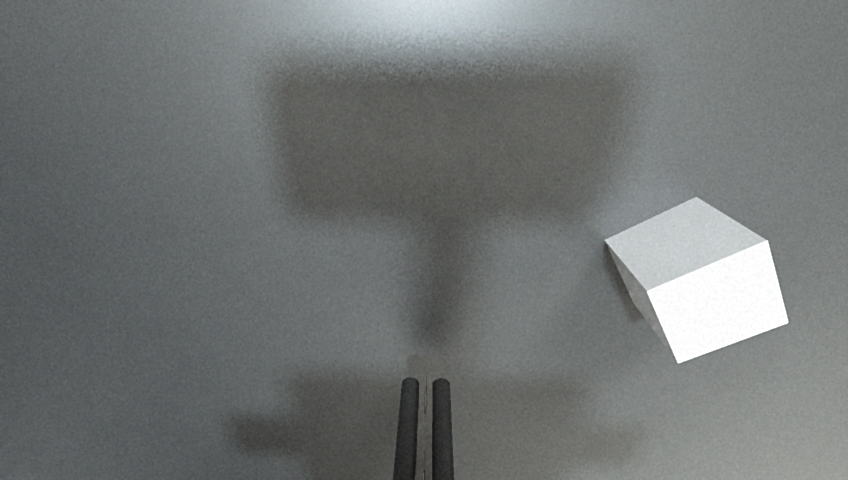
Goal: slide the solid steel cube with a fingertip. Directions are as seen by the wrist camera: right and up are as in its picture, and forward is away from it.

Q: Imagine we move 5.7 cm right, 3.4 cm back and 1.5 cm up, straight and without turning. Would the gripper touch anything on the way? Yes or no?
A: No
